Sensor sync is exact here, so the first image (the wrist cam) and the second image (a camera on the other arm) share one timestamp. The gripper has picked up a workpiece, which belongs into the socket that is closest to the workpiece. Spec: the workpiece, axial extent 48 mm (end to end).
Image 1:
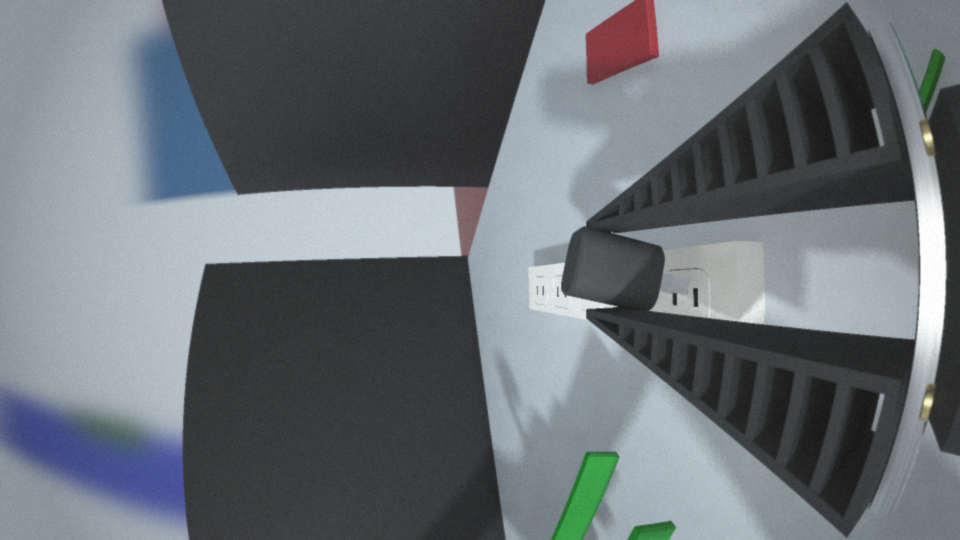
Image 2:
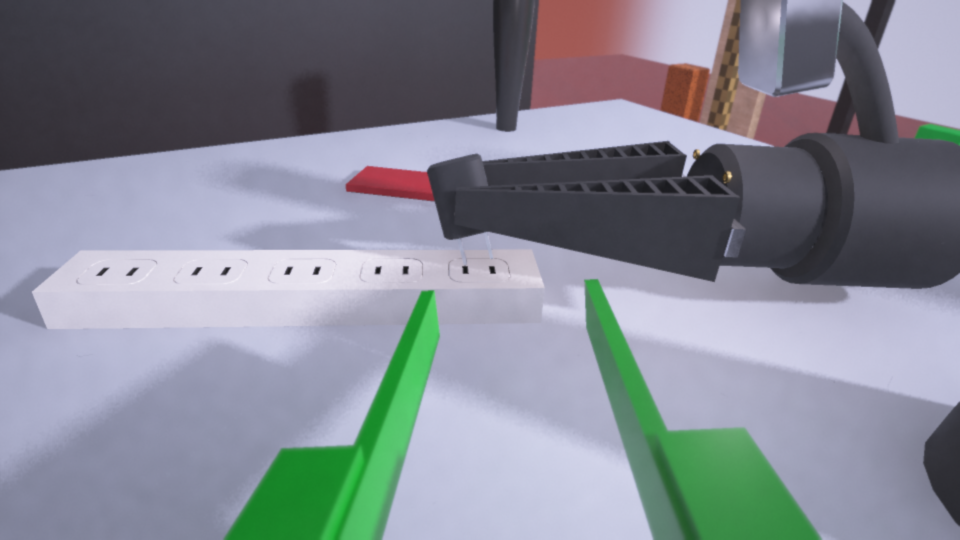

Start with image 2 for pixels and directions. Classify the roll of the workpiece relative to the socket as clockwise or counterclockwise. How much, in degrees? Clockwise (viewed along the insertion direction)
clockwise, 2 degrees
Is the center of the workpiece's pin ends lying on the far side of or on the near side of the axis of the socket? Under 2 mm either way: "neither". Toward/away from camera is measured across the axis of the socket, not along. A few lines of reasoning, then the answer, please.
Image 2: tip at (478, 260), socket at (478, 269)
Image 1: tip at (680, 287), socket at (684, 297)
Let g be the gap along the axis, d the offset away from image 2's camera, and s the offset to the right in image 2
s ≈ -0.3 mm
In image 2 it looks 4.3 mm out along the axis: 0.87 g + 0.5 d = 4.3
In image 1 it looks -4.1 mm across the axis (down is positive): -0.98 d + 0.19 s = -4.1
Solving: g = 2.6 mm, d = 4.1 mm
So: far side
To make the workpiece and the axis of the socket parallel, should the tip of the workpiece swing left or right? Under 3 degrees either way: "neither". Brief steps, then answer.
Tip at (478, 260)
30 mm back along its center line: (463, 199)
If it were straight, that would be at (481, 202)
The difference has a component of 18.0 px left
At about 2.2 px/mm, that's 18.0 / 2.2 = 8.2 mm
Its rear end leans asin(8.2 / 30) = 16° that way, so its tip points right
So: left
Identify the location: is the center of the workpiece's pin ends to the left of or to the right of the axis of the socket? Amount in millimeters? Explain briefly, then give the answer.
Tip at (478, 260), socket at (478, 269)
Gap along the axis ≈ 2.6 mm
Pushed straight in, it lands at (478, 265)
Its miss has a component of 0.6 px left
Scale that way ≈ 2.11 px/mm
Offset = 0.6 / 2.11 = 0.3 mm
So: left, 0.3 mm
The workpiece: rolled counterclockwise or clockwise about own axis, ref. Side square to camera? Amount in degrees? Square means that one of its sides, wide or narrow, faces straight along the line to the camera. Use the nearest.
clockwise, 3 degrees
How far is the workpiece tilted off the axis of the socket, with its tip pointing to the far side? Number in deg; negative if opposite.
-14
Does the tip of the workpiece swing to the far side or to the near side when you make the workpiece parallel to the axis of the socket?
far side
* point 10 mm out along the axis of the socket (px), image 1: (667, 298)
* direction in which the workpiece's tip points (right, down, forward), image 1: [0.98, 0.22, -0.05]
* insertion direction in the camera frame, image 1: [0.98, -0.03, 0.21]
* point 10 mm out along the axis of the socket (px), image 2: (479, 251)
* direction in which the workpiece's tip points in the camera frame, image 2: [0.24, 0.94, 0.26]
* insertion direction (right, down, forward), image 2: [-0.03, 0.87, 0.49]
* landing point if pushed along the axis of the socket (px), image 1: (684, 286)
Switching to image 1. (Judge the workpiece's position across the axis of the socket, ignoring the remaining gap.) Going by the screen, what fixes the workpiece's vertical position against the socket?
Bring it lower
